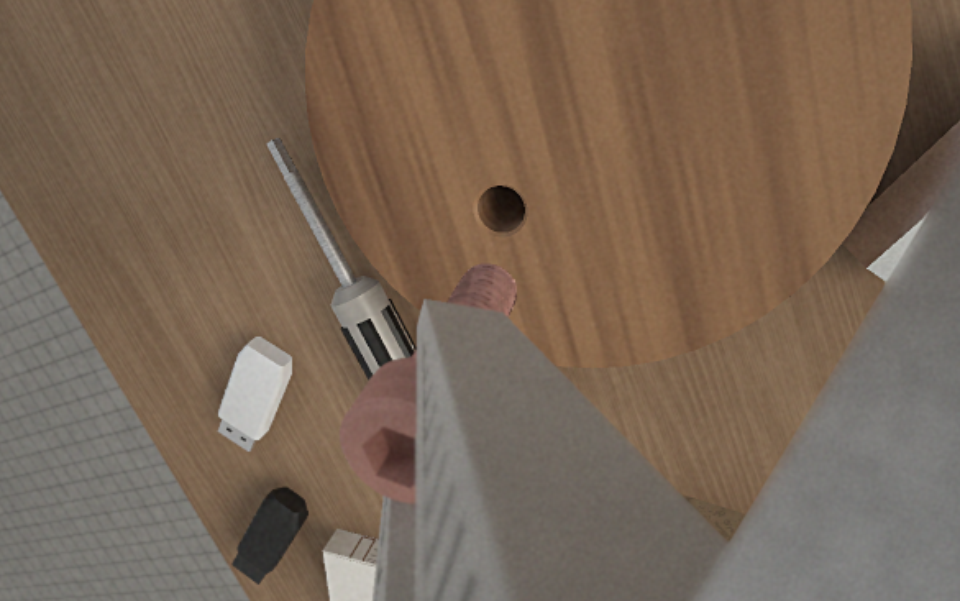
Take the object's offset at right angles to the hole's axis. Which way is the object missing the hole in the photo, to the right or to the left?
It's missing it to the right.
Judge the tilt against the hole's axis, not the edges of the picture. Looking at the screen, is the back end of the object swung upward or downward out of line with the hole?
downward
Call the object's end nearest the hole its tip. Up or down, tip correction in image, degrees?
Down 3°
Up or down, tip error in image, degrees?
Up 3°
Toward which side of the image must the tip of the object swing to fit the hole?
Right
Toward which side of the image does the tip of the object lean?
Left
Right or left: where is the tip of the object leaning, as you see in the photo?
left
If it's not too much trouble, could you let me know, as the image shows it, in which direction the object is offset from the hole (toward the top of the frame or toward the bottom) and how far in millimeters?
Toward the bottom of the frame, 1.6 mm
